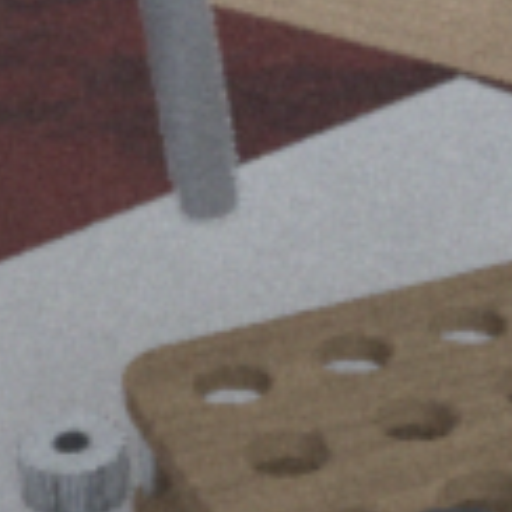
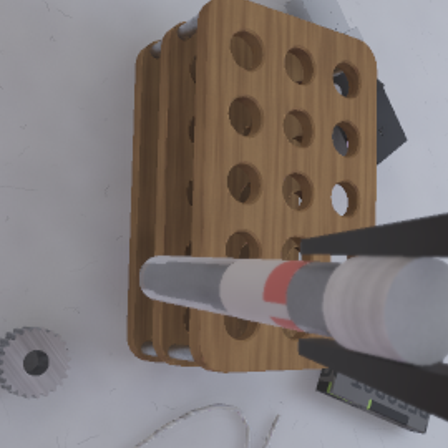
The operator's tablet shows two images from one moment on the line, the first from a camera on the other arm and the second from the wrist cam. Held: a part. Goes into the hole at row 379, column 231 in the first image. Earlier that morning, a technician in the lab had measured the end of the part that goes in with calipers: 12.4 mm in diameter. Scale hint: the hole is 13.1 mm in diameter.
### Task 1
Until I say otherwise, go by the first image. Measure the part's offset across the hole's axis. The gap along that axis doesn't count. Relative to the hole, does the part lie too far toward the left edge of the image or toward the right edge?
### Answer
It lies too far toward the left edge.
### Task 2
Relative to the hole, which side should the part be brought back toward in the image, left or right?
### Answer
Right
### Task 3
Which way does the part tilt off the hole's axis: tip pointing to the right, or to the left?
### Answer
Right
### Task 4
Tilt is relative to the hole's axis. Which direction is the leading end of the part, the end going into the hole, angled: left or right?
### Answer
right
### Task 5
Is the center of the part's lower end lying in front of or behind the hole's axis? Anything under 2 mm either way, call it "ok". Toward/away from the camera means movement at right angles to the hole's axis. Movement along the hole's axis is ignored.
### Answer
Behind
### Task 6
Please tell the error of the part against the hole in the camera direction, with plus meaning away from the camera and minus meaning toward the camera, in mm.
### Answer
+38 mm
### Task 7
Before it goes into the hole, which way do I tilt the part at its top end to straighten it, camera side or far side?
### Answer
Camera side
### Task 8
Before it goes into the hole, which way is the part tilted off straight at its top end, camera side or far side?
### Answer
Far side
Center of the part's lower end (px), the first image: (211, 214)
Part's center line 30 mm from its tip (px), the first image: (184, 57)
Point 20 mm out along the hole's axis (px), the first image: (227, 274)
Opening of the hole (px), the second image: (242, 319)
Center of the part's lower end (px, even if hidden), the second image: (159, 277)
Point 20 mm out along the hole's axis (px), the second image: (279, 321)
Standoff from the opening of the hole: 12 mm
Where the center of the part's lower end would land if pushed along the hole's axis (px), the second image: (140, 279)
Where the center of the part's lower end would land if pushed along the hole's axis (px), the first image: (213, 272)
